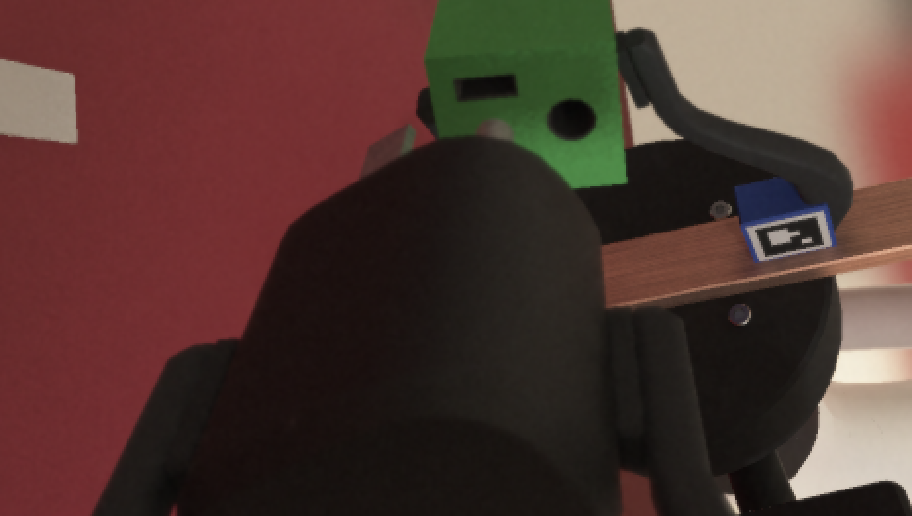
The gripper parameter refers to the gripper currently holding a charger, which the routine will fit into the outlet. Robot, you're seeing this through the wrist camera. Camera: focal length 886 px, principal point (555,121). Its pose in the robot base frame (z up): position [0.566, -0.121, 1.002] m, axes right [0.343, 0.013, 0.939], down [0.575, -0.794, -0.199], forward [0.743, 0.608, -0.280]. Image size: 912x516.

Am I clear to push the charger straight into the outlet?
Not yet. Roll the charger 27° clockwise, as seen from its rear end. Move the charger 9 mm to the right and 1 mm away from the viewer. Then slide it straight in.

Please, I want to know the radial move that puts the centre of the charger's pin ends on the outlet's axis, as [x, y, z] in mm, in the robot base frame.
[5.2, -0.7, 7.7]

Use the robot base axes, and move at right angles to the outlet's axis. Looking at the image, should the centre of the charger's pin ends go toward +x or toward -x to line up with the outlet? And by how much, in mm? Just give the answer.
+x, 5 mm

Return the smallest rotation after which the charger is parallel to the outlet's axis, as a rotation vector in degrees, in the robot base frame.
[0, 0, 0]

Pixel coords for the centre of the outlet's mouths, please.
(529,124)

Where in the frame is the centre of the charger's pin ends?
(456,154)

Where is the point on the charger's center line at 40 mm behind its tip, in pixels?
(415,408)

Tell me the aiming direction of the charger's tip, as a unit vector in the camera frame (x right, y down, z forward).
[-0.01, -0.52, 0.85]

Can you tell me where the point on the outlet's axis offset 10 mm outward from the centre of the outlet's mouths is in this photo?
(528,165)

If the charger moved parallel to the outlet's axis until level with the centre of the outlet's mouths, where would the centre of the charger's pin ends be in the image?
(463,109)
